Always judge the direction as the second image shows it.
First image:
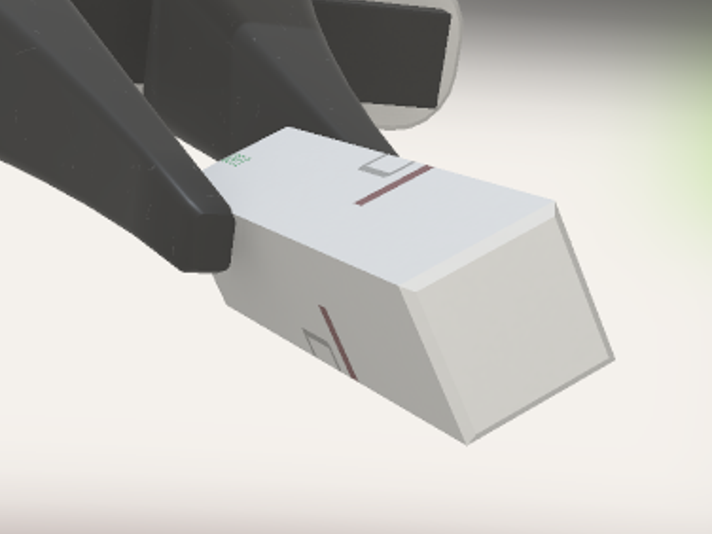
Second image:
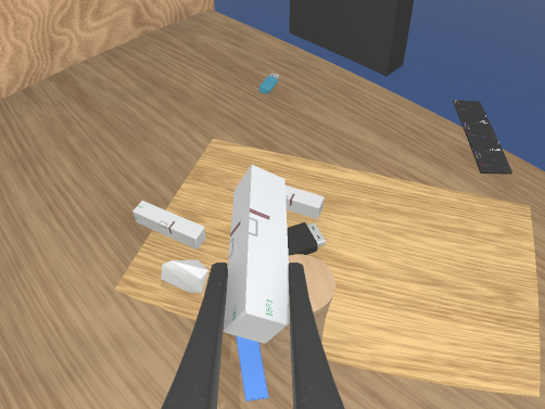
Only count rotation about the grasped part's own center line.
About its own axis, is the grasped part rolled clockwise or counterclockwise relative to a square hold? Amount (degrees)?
30° clockwise
